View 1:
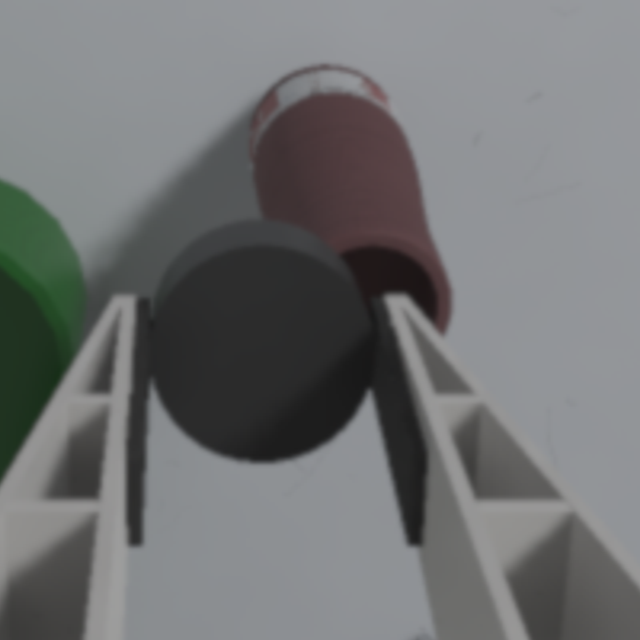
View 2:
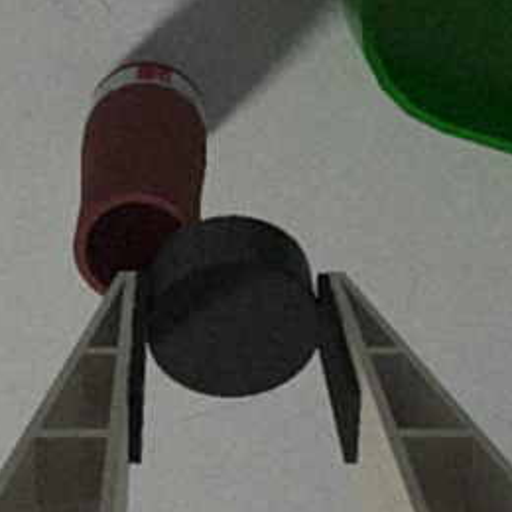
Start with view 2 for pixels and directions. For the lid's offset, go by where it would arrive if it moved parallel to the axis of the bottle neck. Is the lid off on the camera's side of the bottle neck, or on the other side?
the other side
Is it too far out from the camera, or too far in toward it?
Too far out from the camera, 2.3 mm.
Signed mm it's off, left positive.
-16.7 mm
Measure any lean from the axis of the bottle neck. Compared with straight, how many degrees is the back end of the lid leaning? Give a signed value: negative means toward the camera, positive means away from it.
+10°
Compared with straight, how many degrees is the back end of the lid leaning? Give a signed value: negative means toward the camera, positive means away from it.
+10°
